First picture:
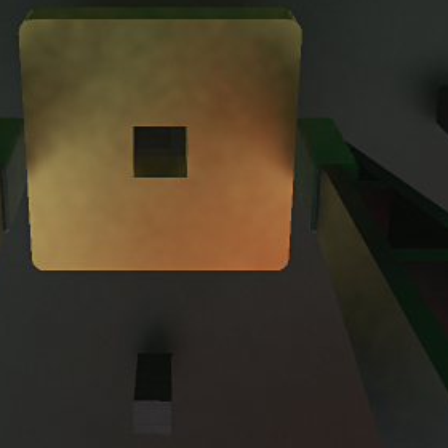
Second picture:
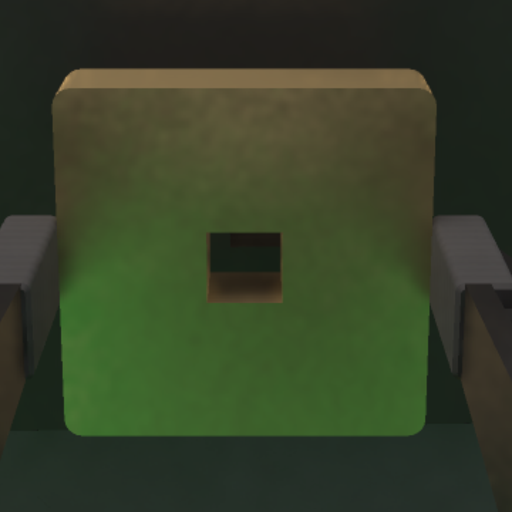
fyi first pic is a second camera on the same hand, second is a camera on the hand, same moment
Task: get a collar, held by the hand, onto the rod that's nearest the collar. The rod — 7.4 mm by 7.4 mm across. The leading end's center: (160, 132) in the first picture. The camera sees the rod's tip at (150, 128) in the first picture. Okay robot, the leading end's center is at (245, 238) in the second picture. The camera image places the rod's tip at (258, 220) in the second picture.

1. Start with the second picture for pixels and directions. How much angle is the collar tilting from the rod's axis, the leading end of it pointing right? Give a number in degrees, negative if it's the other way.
1

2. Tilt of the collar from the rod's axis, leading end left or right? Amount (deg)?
1 degree right

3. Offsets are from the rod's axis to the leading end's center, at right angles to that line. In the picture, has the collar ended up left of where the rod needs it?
Yes

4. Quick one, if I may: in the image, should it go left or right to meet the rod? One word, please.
right

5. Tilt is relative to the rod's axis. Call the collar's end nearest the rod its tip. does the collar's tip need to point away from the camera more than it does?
no

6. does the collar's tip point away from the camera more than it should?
yes
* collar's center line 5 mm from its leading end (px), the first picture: (160, 142)
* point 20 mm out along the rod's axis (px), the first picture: (146, 162)
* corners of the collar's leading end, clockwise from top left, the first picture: (26, 6), (294, 6), (281, 245), (39, 245)
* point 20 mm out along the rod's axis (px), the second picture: (263, 295)
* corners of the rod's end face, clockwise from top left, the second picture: (229, 194), (288, 193), (287, 246), (230, 247)
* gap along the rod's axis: 4.4 mm
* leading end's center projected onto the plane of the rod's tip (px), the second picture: (244, 223)
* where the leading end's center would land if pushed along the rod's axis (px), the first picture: (160, 125)

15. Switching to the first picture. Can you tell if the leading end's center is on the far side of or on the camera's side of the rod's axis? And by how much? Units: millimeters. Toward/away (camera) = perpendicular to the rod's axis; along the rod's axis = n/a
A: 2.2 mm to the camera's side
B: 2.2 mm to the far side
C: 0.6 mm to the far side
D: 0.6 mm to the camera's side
D

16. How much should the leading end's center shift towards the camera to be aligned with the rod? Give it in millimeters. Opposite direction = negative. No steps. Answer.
-0.6

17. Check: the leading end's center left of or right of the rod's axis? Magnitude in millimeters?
1.8 mm right

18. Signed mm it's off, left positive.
-1.8 mm
